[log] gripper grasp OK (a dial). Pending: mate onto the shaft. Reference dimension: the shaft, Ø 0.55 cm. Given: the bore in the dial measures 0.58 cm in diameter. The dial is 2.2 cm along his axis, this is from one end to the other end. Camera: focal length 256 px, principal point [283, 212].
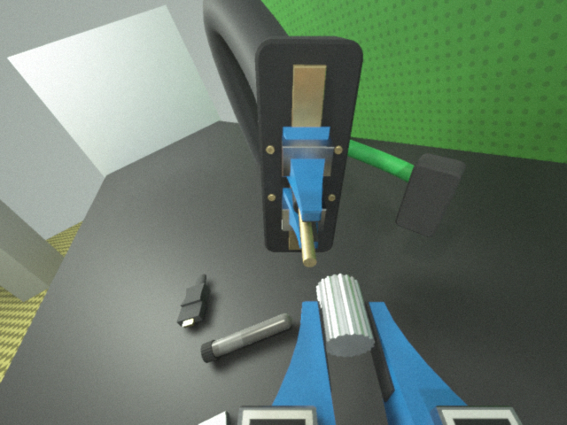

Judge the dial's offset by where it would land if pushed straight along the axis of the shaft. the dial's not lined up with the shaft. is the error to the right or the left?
to the right
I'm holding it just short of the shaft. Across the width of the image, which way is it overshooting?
To the right.
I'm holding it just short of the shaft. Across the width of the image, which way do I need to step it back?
To the left.
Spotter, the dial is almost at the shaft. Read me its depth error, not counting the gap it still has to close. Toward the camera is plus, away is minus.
-4.1 mm
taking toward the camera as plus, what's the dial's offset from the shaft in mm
-4.1 mm
